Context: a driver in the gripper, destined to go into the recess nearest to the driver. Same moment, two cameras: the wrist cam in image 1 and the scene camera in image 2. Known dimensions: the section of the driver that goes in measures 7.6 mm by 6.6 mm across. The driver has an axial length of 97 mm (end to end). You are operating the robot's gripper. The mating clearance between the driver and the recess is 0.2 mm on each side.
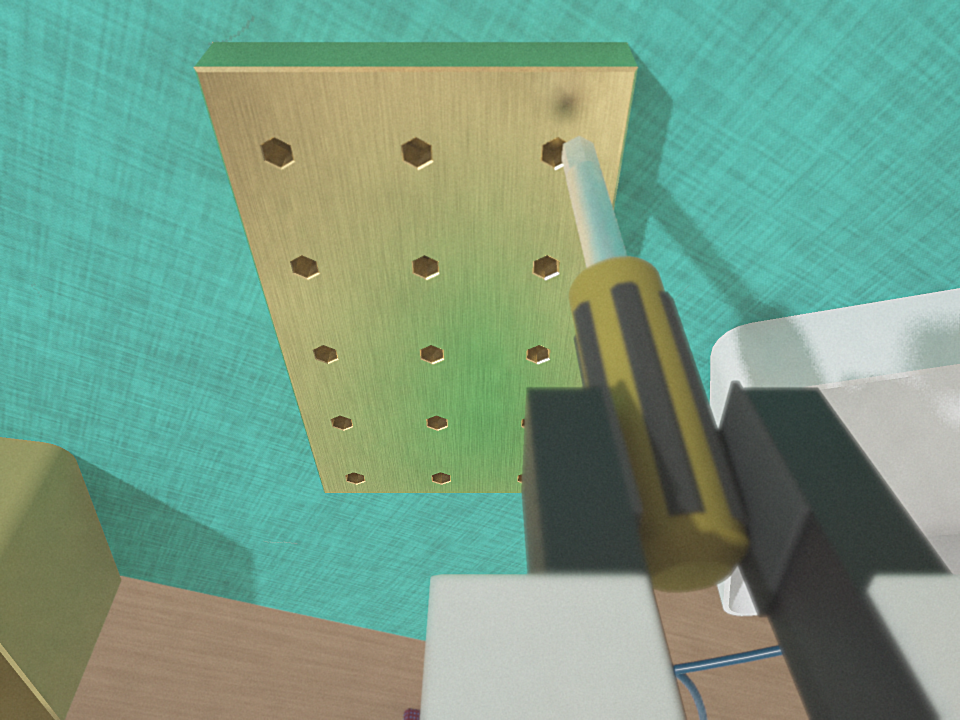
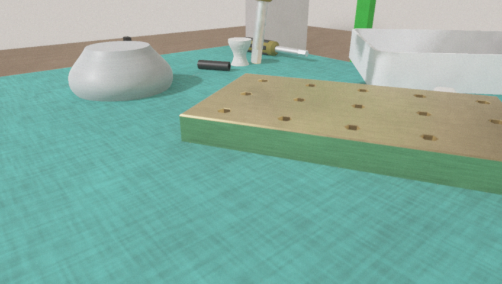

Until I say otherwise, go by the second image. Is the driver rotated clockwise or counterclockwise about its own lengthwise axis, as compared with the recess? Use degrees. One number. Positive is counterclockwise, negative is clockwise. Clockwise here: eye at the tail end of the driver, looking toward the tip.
0.0

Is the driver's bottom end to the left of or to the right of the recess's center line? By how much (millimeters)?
left, 5.6 mm

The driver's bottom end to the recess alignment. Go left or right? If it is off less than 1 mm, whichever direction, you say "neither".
right

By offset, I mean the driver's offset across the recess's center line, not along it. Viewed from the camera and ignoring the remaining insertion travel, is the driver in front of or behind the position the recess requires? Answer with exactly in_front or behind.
behind

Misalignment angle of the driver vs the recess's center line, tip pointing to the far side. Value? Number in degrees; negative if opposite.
-1.4

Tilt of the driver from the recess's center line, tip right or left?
left

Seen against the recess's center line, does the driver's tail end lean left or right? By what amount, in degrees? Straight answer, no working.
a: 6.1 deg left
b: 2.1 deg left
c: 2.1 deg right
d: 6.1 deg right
d
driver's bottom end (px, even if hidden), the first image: (577, 149)
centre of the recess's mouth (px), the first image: (556, 153)
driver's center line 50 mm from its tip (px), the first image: (620, 312)
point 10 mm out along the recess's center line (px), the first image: (559, 174)
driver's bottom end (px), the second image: (255, 62)
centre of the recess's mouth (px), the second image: (263, 80)
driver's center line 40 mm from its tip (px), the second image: (262, 3)
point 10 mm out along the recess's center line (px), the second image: (263, 66)
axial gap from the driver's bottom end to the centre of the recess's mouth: 11.5 mm
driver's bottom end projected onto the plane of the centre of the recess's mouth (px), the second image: (255, 78)
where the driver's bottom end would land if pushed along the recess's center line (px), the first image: (572, 126)

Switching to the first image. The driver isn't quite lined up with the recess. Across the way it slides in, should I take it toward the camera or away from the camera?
away

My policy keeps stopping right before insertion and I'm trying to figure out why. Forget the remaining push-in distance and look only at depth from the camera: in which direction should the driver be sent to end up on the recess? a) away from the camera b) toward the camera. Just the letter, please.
a
